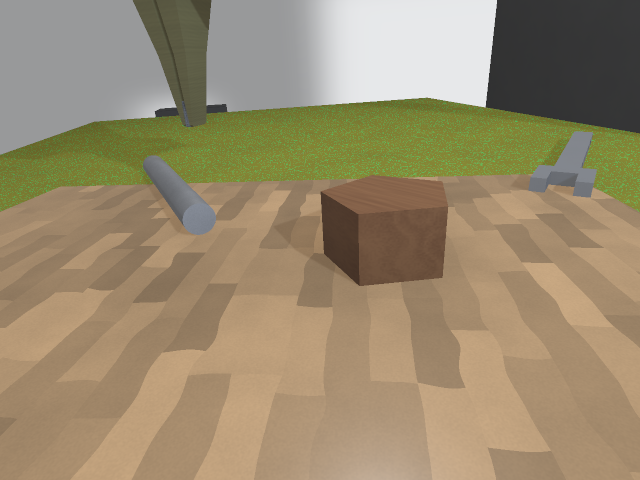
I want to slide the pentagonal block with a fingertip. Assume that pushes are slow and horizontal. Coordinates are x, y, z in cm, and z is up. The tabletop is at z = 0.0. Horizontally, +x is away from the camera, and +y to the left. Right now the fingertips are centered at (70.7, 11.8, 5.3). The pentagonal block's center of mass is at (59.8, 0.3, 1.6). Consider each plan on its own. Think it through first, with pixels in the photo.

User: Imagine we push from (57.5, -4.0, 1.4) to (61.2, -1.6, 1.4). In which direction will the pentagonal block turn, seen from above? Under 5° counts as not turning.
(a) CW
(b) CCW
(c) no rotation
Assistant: Center of mass: (386, 225)
Path: (501, 247) to (420, 218)
Looking along the push, its line passes 2.3 cm right of the center of mass.
Pushing on the right turns it counterclockwise.
Answer: b

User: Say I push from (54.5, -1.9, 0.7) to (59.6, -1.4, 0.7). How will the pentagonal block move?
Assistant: Center of mass: (386, 225)
Path: (472, 302) to (423, 243)
Looking along the push, its line passes 1.7 cm right of the center of mass.
Pushing on the right turns it counterclockwise.
Answer: It slides, and turns counterclockwise by about 35° (seen from above).

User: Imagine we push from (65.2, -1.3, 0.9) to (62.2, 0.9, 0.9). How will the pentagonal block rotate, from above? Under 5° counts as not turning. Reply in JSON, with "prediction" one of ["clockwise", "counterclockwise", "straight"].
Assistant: Center of mass: (386, 225)
Path: (399, 202) to (369, 222)
Looking along the push, its line passes 1.8 cm right of the center of mass.
Pushing on the right turns it counterclockwise.
Answer: {"prediction": "counterclockwise"}
